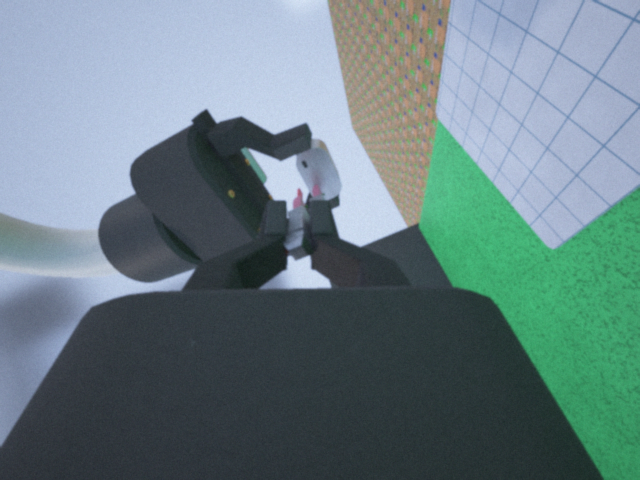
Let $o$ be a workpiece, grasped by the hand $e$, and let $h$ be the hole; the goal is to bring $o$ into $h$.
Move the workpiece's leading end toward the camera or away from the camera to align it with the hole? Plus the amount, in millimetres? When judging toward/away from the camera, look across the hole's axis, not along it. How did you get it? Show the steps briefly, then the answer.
Leading end at x=300, y=191, hole at x=304, y=164
Gap along the axis ≈ 20.8 mm
Pushed straight in, it lands at x=300, y=175
Its miss has a component of 10.7 px away from the camera
Scale that way ≈ 1.5 px/mm
Offset = 10.7 / 1.5 = 7.1 mm
=> Toward, 7.1 mm
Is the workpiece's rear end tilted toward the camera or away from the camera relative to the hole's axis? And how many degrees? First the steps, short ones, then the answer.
If it were straight, the workpiece would be seen about 29° from end-on
It's seen about 24° from end-on
Its rear end leans 29 - 24 = 5° toward the camera, so its leading end points away from the camera
=> Toward, 5 degrees
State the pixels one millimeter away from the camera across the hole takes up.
1.5
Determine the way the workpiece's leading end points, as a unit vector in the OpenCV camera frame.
[-0.03, -0.56, 0.83]
